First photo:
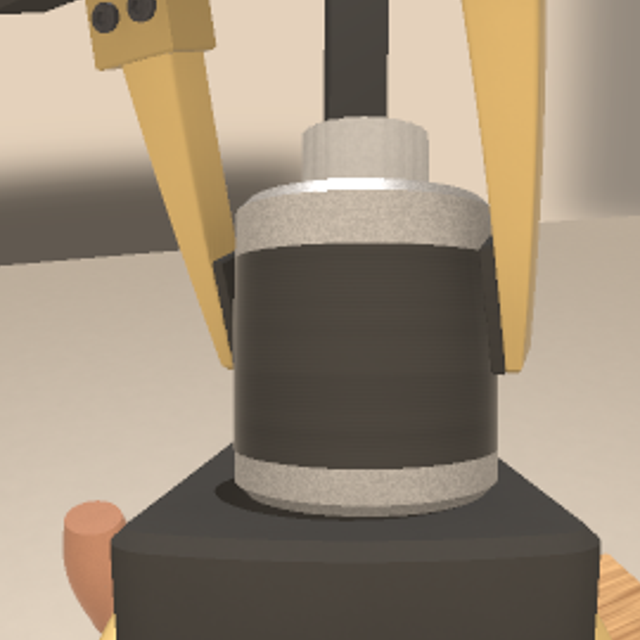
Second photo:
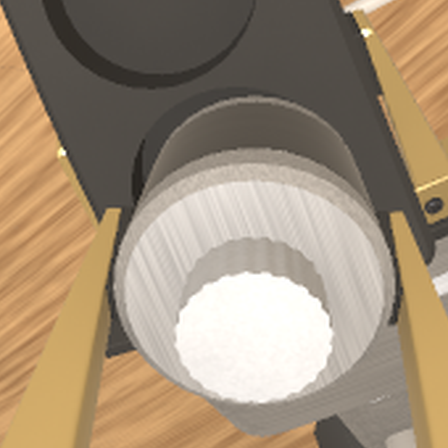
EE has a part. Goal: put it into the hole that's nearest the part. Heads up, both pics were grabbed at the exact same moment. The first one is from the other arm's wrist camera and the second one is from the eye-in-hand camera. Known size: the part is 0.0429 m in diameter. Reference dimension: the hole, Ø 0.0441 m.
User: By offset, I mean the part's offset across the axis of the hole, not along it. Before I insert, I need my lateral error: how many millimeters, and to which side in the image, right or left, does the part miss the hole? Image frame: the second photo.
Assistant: 3.7 mm, right
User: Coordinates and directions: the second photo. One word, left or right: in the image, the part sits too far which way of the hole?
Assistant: right
